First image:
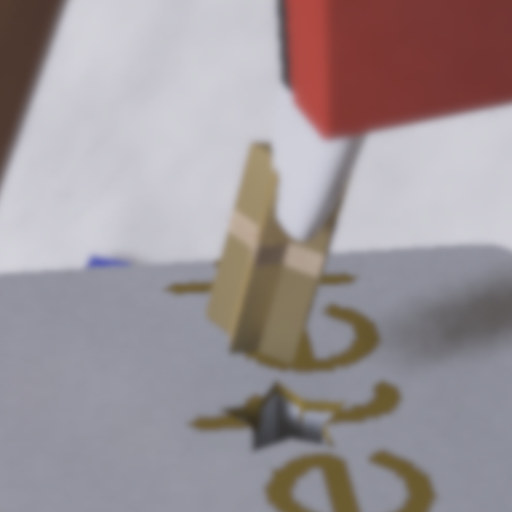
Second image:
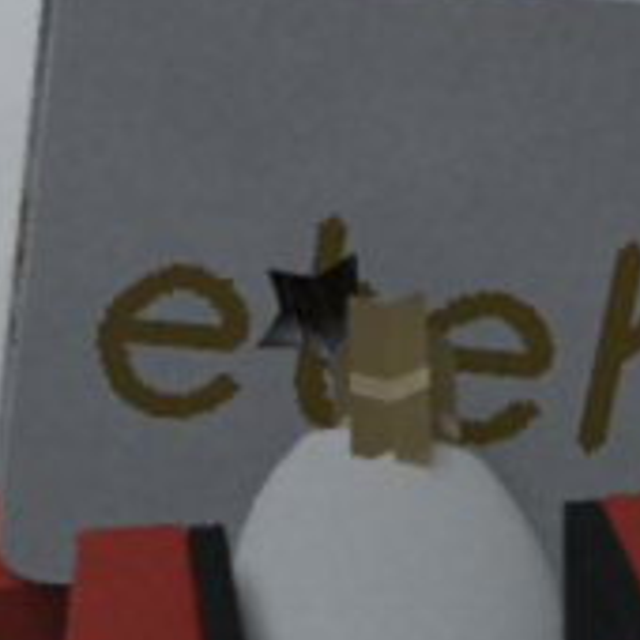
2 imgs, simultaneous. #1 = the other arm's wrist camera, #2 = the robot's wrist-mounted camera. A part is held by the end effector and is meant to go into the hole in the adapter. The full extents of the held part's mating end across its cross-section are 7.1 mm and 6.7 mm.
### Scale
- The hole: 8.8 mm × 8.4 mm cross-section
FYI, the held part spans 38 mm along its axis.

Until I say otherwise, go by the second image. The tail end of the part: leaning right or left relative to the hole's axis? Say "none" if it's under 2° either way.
Left

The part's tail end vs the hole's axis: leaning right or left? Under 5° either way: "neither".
Left
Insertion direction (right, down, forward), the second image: [0.03, -0.41, 0.91]
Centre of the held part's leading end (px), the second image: [391, 330]
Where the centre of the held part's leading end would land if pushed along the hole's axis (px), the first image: [255, 391]

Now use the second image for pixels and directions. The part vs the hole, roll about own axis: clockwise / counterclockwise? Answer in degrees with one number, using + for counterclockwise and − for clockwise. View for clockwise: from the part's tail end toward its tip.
-3
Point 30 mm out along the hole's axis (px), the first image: [289, 5]
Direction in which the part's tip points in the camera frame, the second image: [0.12, -0.59, 0.80]
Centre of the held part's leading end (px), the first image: [255, 334]
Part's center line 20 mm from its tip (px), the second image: [398, 565]
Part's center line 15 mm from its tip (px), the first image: [308, 147]
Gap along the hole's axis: 4.6 mm
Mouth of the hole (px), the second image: [321, 313]

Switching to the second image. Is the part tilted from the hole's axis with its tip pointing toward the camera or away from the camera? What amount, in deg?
Toward, 10°

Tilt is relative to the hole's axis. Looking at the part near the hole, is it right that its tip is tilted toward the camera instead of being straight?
Yes

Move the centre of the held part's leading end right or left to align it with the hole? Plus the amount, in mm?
Left, 3.7 mm

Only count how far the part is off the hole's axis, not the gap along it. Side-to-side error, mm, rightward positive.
3.7 mm
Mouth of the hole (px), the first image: [285, 417]
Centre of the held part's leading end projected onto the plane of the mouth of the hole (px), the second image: [381, 295]
